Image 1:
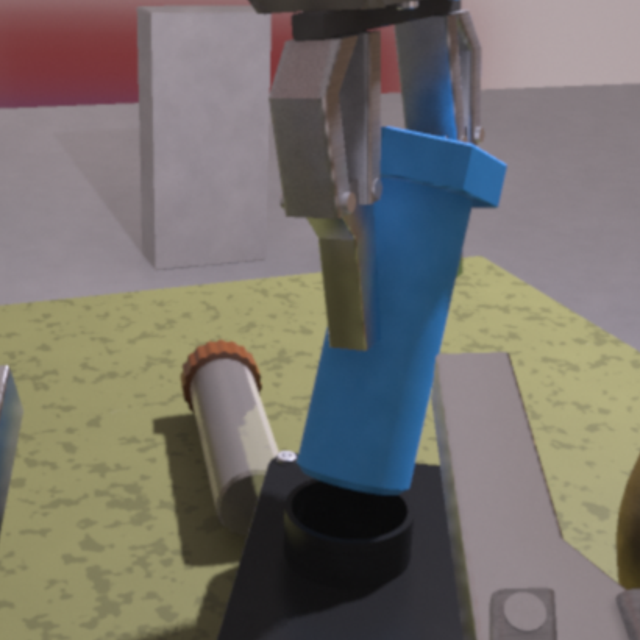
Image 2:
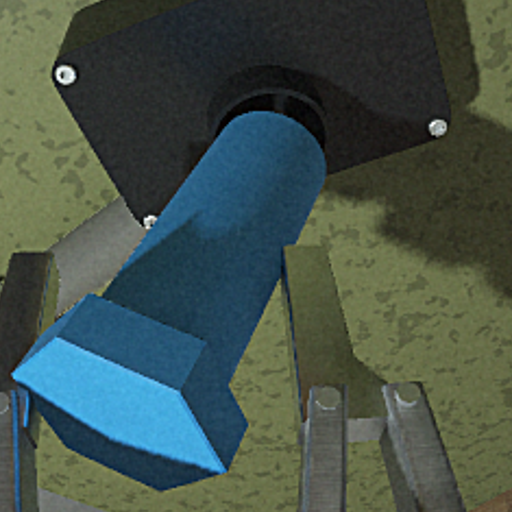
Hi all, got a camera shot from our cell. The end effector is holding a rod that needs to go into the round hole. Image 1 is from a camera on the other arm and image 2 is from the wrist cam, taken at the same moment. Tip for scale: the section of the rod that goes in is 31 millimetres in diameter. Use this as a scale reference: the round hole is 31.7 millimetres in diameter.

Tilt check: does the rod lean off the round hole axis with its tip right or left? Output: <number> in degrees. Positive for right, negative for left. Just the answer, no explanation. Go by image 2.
23
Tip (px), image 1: [351, 481]
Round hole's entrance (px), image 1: [349, 507]
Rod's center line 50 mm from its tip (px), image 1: [392, 299]
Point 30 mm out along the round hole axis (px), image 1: [354, 407]
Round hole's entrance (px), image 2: [270, 142]
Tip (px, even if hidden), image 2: [273, 157]
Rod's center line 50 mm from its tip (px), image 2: [202, 277]
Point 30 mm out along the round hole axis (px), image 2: [282, 208]
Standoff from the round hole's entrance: 8 mm
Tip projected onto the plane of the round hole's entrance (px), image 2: [270, 142]
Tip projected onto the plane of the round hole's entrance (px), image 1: [349, 507]
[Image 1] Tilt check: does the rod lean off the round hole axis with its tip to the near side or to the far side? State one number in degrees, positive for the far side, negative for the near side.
-22
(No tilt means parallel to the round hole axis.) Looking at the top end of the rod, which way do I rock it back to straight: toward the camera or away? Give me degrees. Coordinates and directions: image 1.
Toward the camera, 22°
